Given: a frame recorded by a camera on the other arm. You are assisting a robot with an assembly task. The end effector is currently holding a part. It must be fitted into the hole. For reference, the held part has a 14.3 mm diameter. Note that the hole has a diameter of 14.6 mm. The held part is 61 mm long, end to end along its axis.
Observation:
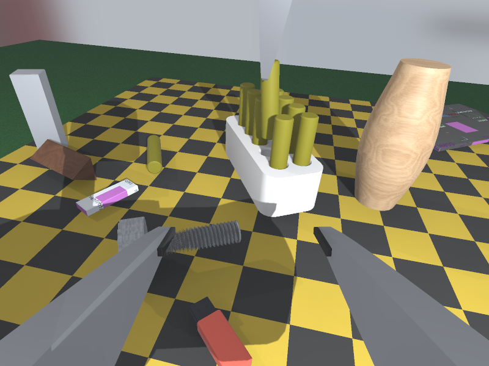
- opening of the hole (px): (268, 151)
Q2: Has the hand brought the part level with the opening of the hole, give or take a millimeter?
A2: no
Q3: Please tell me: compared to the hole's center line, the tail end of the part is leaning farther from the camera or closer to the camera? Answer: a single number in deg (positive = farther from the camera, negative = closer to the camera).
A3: 2
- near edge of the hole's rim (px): (268, 155)
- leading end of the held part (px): (270, 137)
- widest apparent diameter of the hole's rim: 17 px
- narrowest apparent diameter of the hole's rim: 8 px
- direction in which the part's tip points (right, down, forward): [0.05, 0.85, 0.52]
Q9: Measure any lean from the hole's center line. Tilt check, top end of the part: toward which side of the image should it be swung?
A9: Right
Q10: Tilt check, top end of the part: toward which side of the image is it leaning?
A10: Left
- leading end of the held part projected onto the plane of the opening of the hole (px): (268, 151)
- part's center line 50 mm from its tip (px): (270, 75)
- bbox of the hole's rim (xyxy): [260, 148, 276, 155]
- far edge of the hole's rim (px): (268, 148)
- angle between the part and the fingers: 9 degrees
